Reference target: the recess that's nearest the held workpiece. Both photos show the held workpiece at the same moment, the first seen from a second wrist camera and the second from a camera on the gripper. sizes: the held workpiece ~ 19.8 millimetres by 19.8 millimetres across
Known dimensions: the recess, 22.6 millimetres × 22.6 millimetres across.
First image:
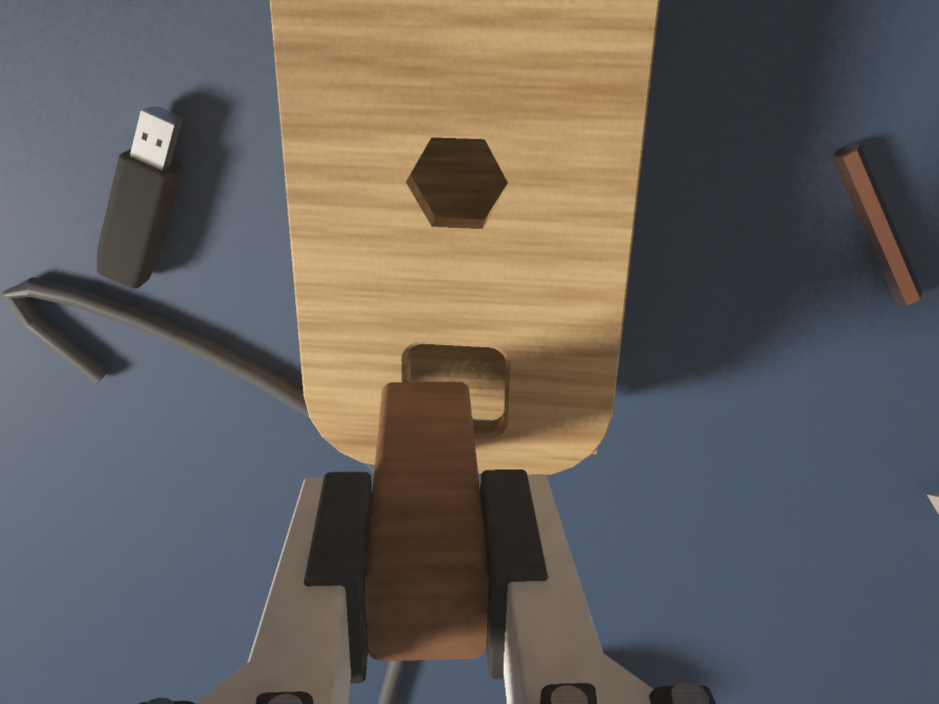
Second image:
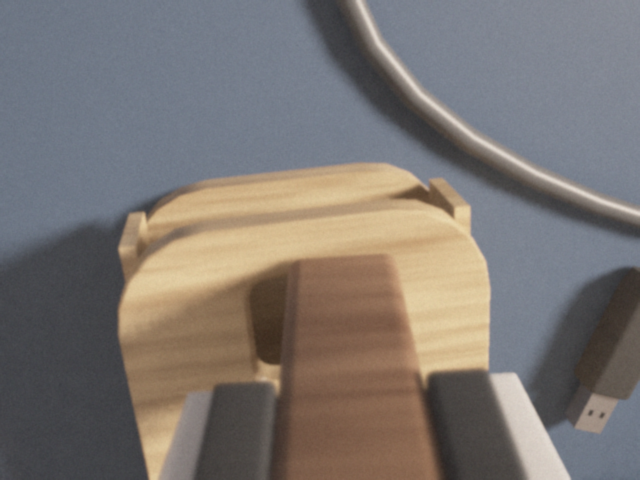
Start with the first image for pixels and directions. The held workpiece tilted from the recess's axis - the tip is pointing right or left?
left
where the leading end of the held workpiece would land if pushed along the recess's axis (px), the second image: (342, 296)
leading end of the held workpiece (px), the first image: (425, 419)
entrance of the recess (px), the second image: (311, 329)
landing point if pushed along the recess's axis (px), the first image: (427, 413)
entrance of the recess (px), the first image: (455, 391)
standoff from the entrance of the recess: 2.9 mm
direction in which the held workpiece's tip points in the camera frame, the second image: [0.00, -0.40, 0.92]
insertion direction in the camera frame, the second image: [-0.14, -0.38, 0.92]
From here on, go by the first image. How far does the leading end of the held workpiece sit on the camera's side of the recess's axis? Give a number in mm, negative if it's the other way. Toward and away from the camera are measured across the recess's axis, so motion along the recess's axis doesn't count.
-7.3
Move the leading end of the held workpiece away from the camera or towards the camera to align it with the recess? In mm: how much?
towards, 7.3 mm
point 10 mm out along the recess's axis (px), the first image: (450, 414)
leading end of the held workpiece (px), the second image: (345, 303)
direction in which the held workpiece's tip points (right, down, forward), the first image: [-0.05, -0.44, 0.90]
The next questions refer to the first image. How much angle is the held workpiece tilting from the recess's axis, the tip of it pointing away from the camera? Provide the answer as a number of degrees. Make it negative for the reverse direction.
2
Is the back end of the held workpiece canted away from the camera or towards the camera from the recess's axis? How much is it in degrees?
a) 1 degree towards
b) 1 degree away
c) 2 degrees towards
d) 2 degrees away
c
